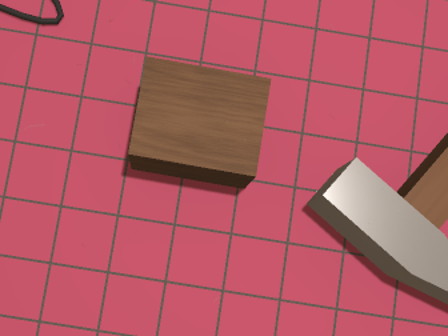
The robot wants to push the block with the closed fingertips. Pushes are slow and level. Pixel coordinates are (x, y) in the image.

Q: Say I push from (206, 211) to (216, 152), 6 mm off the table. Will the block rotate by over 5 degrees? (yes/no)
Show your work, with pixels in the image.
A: In the image, it goes mostly up.
The center of mass is at (197, 126). Projected to the push's height, it's at (196, 131).
The push's line passes right of the center of mass.
Pushing up, right of the center of mass, turns it counterclockwise.
Answer: yes
